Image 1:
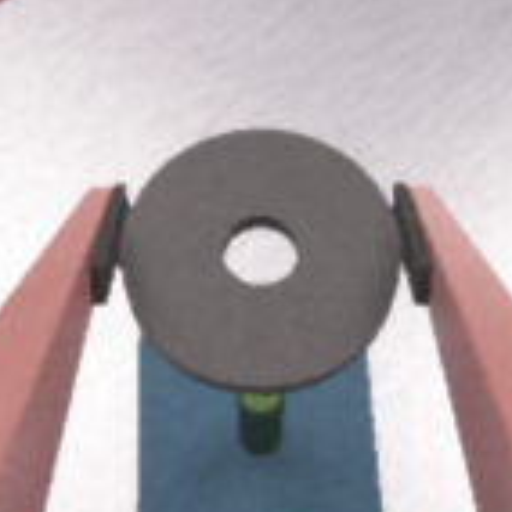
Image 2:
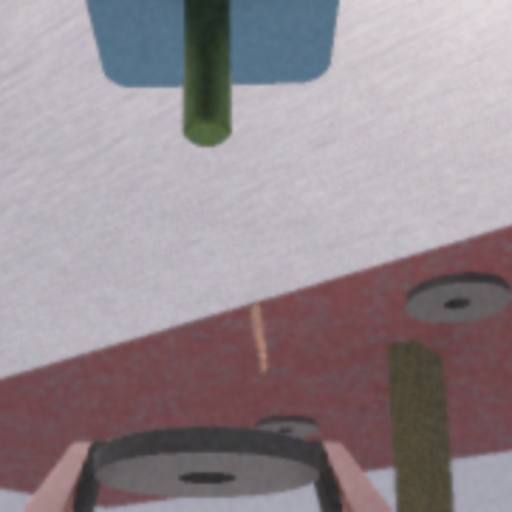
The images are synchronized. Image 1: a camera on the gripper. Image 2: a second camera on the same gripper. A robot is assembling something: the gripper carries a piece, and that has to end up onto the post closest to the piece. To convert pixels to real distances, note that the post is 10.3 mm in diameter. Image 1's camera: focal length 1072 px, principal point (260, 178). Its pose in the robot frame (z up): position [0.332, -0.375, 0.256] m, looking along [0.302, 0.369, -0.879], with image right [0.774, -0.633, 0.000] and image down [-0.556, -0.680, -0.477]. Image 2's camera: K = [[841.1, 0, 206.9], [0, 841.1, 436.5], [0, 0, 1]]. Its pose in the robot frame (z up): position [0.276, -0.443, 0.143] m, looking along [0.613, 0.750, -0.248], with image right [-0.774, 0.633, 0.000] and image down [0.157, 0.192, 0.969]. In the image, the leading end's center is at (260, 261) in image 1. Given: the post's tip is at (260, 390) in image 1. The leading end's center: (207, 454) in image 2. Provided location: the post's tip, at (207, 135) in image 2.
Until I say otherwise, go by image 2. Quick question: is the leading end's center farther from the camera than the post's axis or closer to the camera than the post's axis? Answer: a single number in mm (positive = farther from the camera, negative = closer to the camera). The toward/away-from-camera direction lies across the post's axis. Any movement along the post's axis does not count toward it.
-2

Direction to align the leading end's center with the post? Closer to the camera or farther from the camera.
farther

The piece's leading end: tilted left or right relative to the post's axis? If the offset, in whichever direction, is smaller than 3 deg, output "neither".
neither
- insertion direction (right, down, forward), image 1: [0.00, 0.48, 0.88]
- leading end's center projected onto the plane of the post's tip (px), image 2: (207, 130)
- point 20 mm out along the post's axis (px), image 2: (207, 221)
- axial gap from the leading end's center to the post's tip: 69 mm

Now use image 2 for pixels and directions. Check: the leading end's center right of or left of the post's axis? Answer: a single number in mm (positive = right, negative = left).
0
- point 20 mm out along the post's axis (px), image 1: (260, 358)
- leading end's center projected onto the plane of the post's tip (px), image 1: (260, 398)

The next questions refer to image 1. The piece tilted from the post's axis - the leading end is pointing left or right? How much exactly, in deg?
0.0 deg
